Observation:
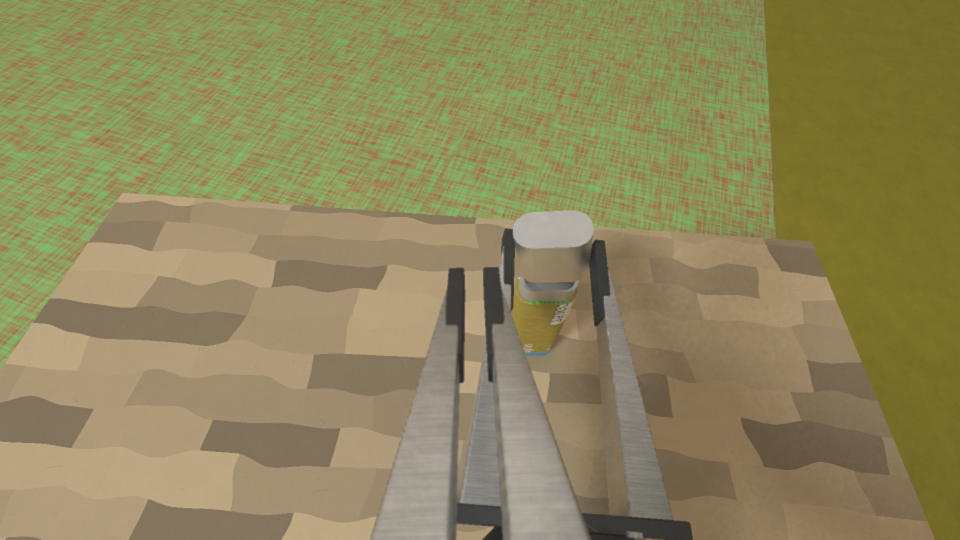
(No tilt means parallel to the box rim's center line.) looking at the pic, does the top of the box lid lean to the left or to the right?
left

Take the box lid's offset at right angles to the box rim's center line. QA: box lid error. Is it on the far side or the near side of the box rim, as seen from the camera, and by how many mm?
Near side, 2.6 mm

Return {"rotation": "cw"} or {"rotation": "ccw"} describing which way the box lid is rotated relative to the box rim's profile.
{"rotation": "cw"}
